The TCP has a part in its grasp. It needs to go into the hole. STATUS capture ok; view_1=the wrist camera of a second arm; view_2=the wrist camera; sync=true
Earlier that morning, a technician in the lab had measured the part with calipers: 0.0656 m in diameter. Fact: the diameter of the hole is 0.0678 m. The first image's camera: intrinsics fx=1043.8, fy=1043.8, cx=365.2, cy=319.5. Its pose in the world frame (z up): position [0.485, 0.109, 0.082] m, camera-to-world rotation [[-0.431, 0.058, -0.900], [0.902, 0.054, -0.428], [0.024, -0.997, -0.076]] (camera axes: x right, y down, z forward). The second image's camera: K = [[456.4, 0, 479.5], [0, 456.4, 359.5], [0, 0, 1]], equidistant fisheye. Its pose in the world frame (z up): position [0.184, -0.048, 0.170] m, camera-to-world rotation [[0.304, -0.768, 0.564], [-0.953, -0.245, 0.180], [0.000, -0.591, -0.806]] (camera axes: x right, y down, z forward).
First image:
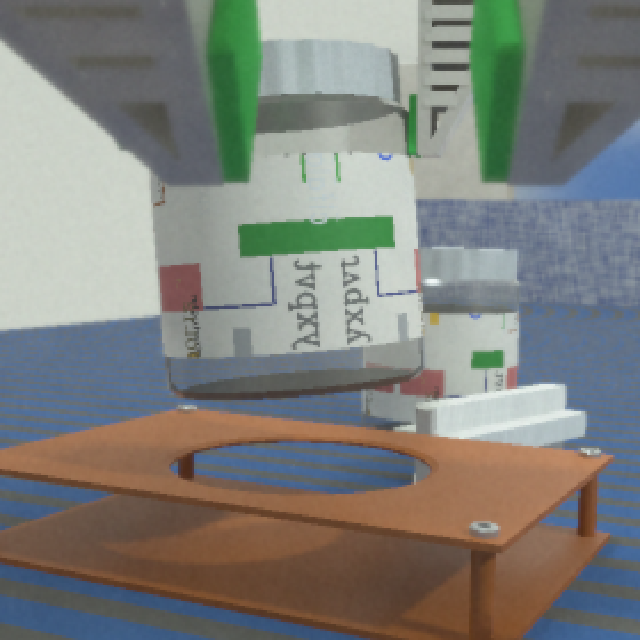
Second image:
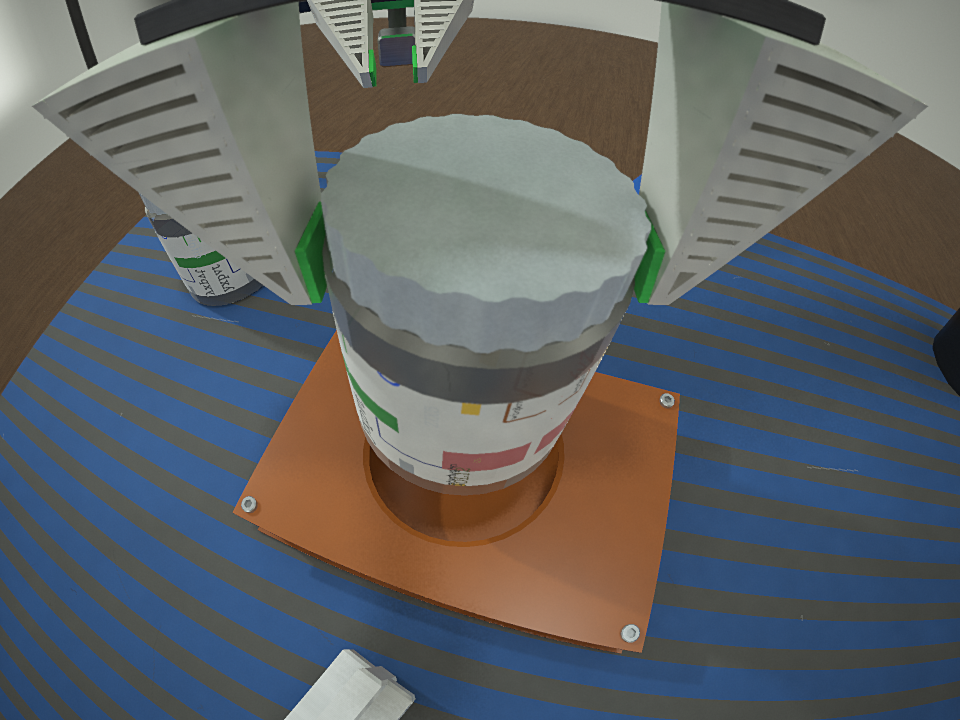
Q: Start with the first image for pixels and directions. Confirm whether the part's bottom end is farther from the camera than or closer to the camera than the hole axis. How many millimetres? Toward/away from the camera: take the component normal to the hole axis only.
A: Closer, 6.7 mm

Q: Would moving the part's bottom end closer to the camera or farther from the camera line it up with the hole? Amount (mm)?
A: Farther, 6.7 mm

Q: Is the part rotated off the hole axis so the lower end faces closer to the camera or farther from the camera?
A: Closer

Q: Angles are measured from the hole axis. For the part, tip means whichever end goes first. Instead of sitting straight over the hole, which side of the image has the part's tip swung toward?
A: Right

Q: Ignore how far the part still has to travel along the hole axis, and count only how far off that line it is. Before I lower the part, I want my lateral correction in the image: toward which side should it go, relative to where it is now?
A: The right.

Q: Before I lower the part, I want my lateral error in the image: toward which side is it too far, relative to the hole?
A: The left.
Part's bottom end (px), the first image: (298, 382)
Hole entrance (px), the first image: (301, 461)
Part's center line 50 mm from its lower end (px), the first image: (283, 185)
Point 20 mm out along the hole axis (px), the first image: (303, 385)
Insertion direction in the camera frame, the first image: [-0.02, 1.00, 0.08]
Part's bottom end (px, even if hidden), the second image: (461, 399)
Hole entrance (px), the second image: (463, 447)
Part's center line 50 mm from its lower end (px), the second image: (475, 289)
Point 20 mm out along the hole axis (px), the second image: (460, 420)
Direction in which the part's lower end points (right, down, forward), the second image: [-0.10, 0.58, 0.81]
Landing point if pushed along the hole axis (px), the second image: (463, 430)
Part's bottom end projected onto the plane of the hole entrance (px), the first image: (296, 466)
